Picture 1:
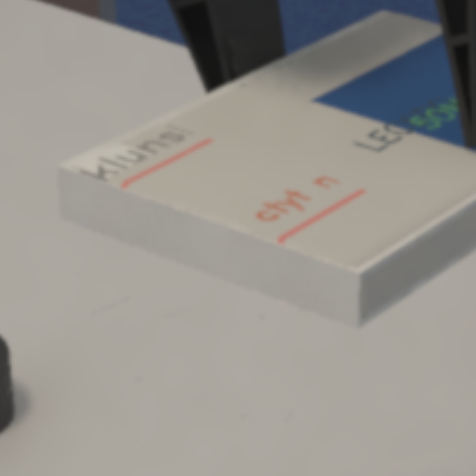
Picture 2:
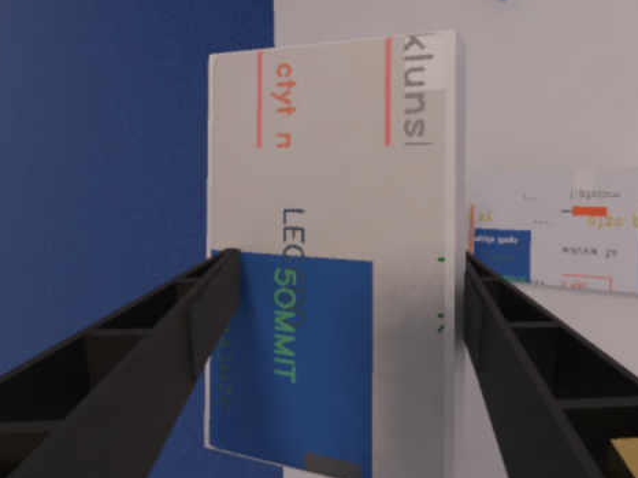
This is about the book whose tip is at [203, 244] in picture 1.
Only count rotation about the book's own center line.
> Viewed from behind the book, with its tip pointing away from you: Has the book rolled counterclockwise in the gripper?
Yes
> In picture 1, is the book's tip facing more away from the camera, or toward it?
Toward
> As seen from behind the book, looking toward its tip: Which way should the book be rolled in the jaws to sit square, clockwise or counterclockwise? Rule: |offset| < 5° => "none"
Clockwise
